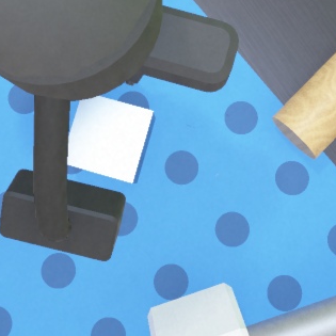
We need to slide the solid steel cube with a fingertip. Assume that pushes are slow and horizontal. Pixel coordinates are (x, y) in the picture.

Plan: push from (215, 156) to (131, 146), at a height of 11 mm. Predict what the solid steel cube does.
It slides along with almost no turn.
